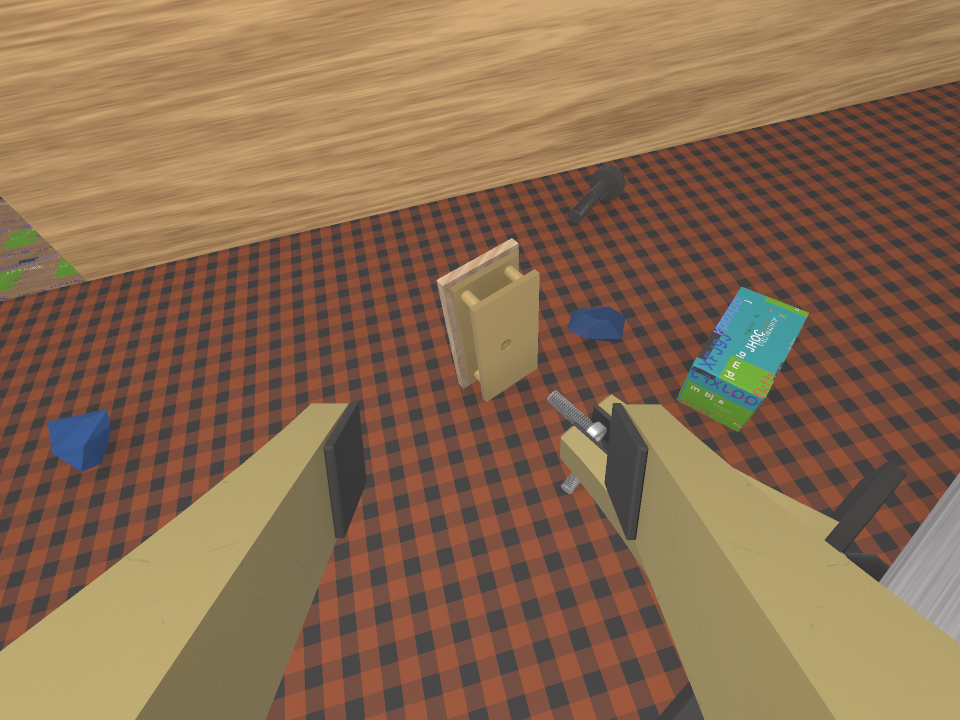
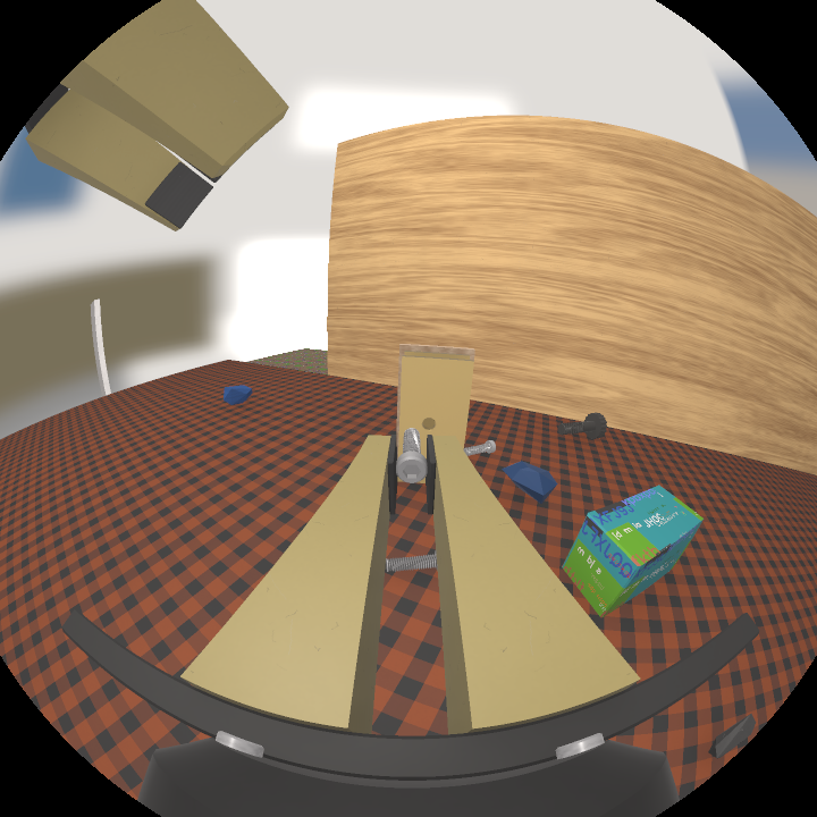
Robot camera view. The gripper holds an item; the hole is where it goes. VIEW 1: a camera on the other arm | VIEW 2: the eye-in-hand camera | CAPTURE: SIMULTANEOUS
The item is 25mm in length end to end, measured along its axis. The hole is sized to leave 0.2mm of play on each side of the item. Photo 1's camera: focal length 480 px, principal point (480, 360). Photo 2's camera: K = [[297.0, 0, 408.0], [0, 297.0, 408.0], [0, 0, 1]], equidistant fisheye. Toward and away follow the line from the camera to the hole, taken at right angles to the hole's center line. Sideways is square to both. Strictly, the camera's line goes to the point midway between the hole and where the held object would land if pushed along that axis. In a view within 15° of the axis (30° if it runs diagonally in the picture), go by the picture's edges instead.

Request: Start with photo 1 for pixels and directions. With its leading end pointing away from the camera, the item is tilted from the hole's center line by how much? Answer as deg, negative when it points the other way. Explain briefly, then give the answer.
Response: If it were straight, the item would be seen about 68° from end-on
It's seen about 69° from end-on
Its back end leans 69 - 68 = 1° farther from the camera, so its leading end points closer to the camera
Answer: -1
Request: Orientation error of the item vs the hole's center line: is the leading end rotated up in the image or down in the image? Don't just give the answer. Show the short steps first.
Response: Leading end at (552, 395)
20 mm back along its center line: (589, 429)
If it were straight, that would be at (587, 431)
The difference has a component of 2.6 px up in the image
At about 2.65 px/mm, that's 2.6 / 2.65 = 1.0 mm
Its back end leans asin(1.0 / 20) = 3° that way, so its leading end points down in the image
Answer: down
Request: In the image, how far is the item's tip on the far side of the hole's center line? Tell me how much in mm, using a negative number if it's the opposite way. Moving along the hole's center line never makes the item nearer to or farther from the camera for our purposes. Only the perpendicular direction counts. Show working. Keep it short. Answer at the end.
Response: Photo 1: leading end at (552, 395), hole at (506, 345)
Photo 2: leading end at (411, 434), hole at (428, 424)
Let g be the gap along the axis, d the offset away from photo 1's camera, and s the offset downward in photo 1
s ≈ 1.5 mm
In photo 1 it looks 27.3 mm out along the axis: 0.86 g + 0.5 d = 27.3
In photo 2 it looks 3.9 mm out along the axis: 0.39 g + 0.86 d + 0.31 s = 3.9
Solving: g = 40.0 mm, d = -14.1 mm
Answer: -14.1
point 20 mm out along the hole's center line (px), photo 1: (534, 372)
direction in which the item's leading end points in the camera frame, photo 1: [-0.63, -0.60, 0.50]
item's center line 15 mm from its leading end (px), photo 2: (411, 455)
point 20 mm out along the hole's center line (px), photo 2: (428, 442)
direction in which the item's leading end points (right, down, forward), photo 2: [0.01, -0.35, 0.94]
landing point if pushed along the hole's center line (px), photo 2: (416, 400)
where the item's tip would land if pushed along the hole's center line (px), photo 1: (492, 336)
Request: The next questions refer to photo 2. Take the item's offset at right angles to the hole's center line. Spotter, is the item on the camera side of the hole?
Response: Yes
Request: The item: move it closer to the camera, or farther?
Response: Farther
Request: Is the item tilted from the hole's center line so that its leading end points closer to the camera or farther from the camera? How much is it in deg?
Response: 0°
